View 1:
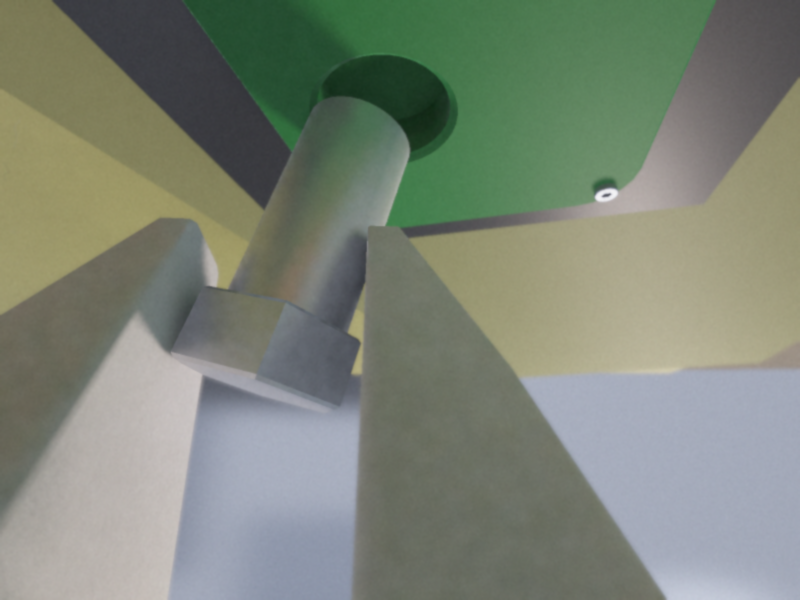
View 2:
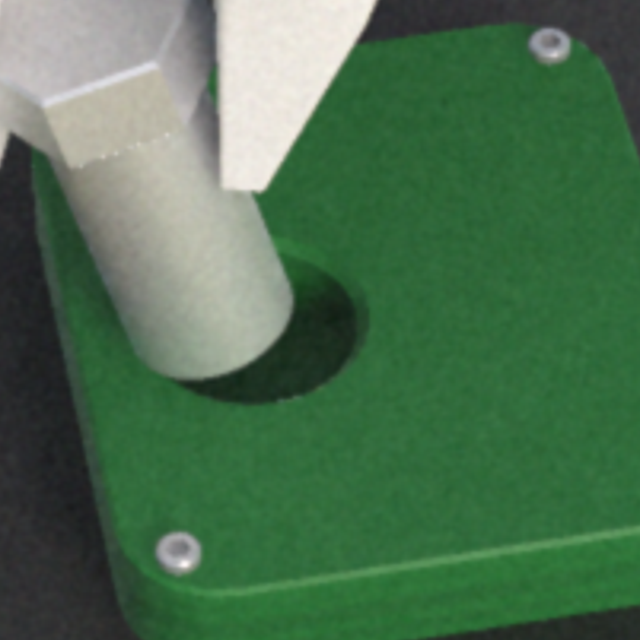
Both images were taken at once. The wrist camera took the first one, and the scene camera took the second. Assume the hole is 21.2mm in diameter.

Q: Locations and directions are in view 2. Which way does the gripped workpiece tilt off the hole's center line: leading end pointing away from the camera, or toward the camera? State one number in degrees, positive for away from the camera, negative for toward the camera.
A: -3
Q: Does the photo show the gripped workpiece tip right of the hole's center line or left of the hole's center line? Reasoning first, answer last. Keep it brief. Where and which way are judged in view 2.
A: Leading end at (211, 316), hole at (253, 318)
Gap along the axis ≈ 2.5 mm
Pushed straight in, it lands at (212, 333)
Its miss has a component of 41.7 px left
Scale that way ≈ 9.91 px/mm
Offset = 41.7 / 9.91 = 4.2 mm
So: Left
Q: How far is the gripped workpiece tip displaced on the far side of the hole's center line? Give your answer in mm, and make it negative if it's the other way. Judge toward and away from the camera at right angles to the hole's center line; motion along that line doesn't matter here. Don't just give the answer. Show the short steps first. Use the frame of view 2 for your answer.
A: View 2: leading end at (211, 316), hole at (253, 318)
View 1: leading end at (359, 139), hole at (384, 118)
Let g be the gap along the axis, d the offset away from view 2's camera, and s the offset to the right in view 2
s ≈ -4.2 mm
In view 2 it looks 0.3 mm out along the axis: 0.68 g + 0.73 d = 0.3
In view 1 it looks 3.4 mm out along the axis: 0.73 g - 0.68 d - 0.09 s = 3.4
Solving: g = 2.4 mm, d = -1.8 mm
So: -1.8
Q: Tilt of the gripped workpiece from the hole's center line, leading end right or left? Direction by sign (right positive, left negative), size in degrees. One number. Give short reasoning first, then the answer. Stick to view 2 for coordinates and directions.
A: Leading end at (211, 316)
30 mm back along its center line: (121, 106)
If it were straight, that would be at (204, 106)
The difference has a component of 83.5 px left
At about 10.36 px/mm, that's 83.5 / 10.36 = 8.1 mm
Its tail end leans asin(8.1 / 30) = 16° that way, so its leading end points right
So: +16
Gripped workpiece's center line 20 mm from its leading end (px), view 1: (317, 244)
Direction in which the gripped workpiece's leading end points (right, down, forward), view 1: [0.27, -0.89, 0.36]
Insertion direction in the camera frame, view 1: [0.00, -0.94, 0.34]
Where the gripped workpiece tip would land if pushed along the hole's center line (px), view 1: (359, 127)
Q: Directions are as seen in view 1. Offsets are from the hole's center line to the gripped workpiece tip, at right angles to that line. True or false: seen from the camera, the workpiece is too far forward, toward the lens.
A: False
